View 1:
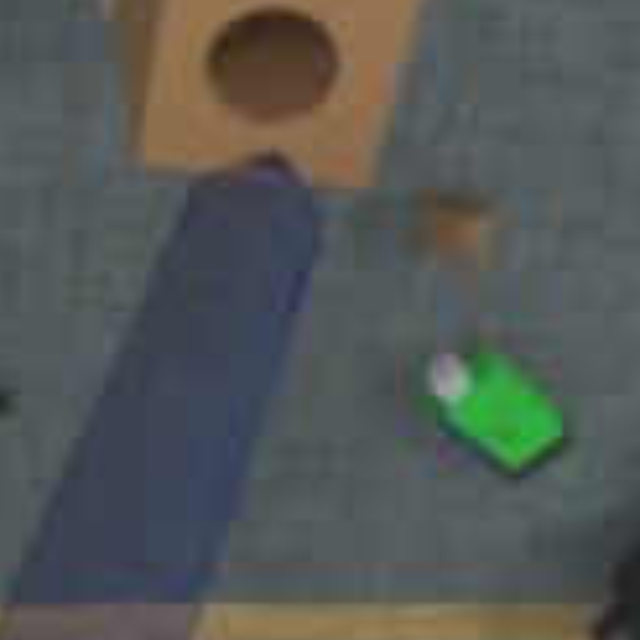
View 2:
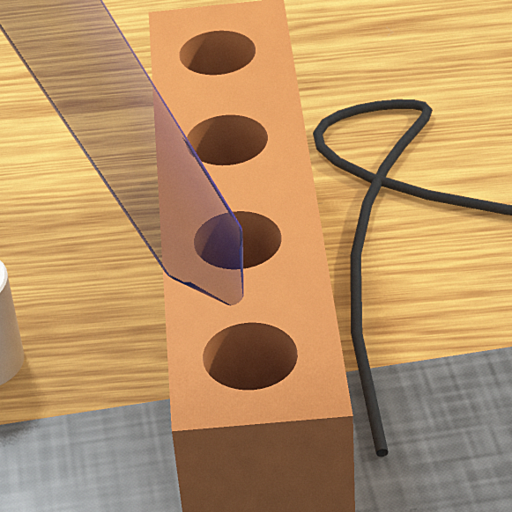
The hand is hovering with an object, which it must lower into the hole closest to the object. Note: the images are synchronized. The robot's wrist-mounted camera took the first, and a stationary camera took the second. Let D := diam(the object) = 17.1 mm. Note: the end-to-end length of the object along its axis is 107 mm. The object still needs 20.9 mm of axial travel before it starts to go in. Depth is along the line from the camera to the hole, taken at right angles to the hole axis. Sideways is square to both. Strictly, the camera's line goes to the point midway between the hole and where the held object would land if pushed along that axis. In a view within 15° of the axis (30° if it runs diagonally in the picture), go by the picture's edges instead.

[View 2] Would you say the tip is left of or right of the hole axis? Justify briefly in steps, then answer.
Tip at (233, 297), hole at (250, 355)
Gap along the axis ≈ 20.9 mm
Pushed straight in, it lands at (240, 370)
Its miss has a component of 11.0 px left
Scale that way ≈ 4.87 px/mm
Offset = 11.0 / 4.87 = 2.3 mm
So: Left
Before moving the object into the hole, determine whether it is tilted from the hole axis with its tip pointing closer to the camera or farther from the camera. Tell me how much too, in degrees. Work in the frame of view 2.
Farther, 3 degrees
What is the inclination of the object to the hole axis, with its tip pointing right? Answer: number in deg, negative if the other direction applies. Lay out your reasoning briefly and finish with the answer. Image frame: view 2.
Tip at (233, 297)
50 mm back along its center line: (121, 123)
If it were straight, that would be at (215, 92)
The difference has a component of 96.6 px left
At about 5.64 px/mm, that's 96.6 / 5.64 = 17.1 mm
Its tail end leans asin(17.1 / 50) = 20° that way, so its tip points right
So: +20
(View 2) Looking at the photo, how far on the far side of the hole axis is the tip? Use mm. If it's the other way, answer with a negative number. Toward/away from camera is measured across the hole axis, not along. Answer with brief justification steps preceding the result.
View 2: tip at (233, 297), hole at (250, 355)
View 1: tip at (276, 163), hole at (272, 67)
Let g be the gap along the axis, d the offset away from view 2's camera, and s the offset to the right in view 2
s ≈ -2.3 mm
In view 2 it looks 11.7 mm out along the axis: 0.7 g + 0.71 d = 11.7
In view 1 it looks 12.4 mm out along the axis: 0.49 g - 0.76 d + 0.43 s = 12.4
Solving: g = 20.9 mm, d = -4.1 mm
So: -4.1
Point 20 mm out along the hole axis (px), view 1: (297, 137)
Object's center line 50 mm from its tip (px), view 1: (186, 397)
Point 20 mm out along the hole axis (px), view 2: (244, 285)
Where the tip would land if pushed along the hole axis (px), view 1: (251, 89)
